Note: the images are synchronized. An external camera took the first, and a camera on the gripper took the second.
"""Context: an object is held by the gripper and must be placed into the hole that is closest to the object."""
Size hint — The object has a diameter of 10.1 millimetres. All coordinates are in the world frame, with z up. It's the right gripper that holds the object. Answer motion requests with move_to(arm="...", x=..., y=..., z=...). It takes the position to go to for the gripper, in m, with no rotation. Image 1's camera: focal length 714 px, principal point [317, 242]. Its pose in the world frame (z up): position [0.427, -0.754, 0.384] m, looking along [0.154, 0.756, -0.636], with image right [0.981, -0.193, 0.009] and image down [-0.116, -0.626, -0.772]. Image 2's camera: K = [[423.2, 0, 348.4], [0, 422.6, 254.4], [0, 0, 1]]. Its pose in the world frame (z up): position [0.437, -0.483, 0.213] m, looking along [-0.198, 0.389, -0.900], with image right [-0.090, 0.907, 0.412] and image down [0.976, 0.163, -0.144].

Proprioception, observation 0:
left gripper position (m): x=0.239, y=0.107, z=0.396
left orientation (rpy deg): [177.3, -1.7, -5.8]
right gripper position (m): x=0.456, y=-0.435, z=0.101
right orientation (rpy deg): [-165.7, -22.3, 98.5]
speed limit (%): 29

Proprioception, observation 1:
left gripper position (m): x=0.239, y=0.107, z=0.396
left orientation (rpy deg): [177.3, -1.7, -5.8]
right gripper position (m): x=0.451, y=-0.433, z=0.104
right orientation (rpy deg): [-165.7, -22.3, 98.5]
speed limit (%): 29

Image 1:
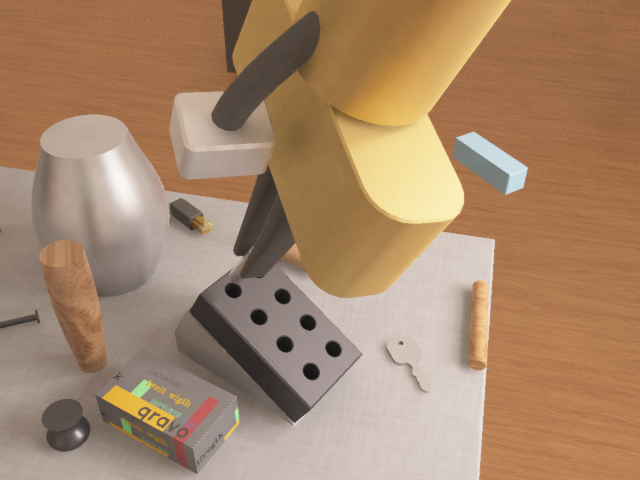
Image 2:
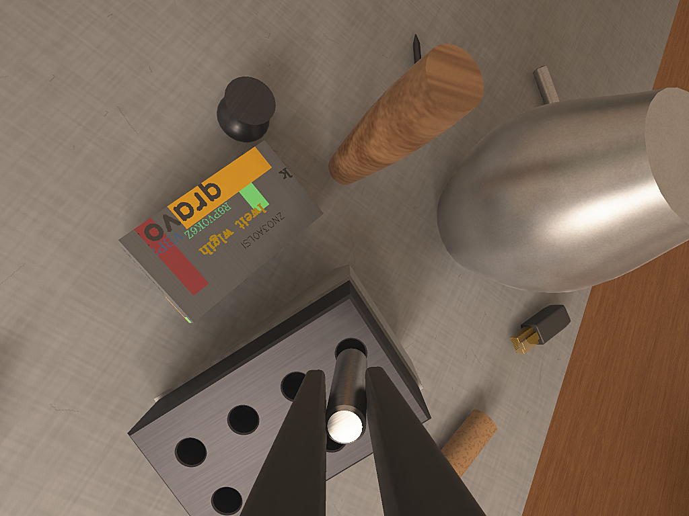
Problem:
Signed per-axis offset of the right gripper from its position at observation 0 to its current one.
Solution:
x=-0.005, y=0.002, z=0.003
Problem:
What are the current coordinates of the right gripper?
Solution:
x=0.451, y=-0.433, z=0.104
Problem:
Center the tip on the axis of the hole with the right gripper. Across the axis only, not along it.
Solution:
move_to(arm="right", x=0.455, y=-0.432, z=0.103)
